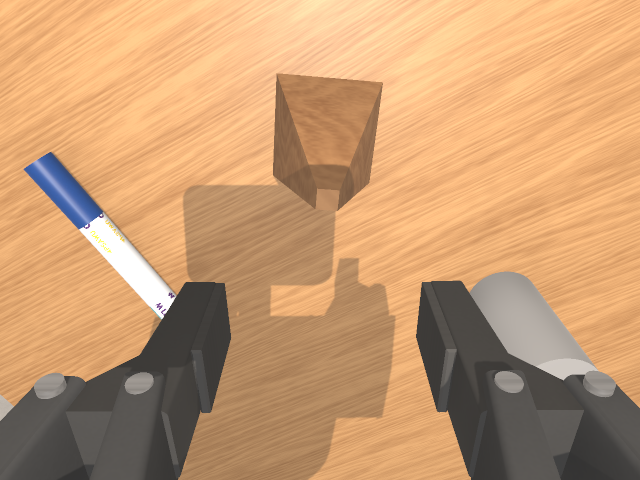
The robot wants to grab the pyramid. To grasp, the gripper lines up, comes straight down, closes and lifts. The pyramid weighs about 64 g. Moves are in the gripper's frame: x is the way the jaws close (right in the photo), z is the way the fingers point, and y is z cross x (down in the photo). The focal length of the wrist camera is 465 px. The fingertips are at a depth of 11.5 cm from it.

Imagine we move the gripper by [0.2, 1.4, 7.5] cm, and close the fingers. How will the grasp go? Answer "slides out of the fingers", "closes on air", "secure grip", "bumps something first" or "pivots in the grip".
closes on air

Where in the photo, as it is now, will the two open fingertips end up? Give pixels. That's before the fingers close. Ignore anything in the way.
[270, 229] and [386, 229]

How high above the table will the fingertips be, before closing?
7.4 cm
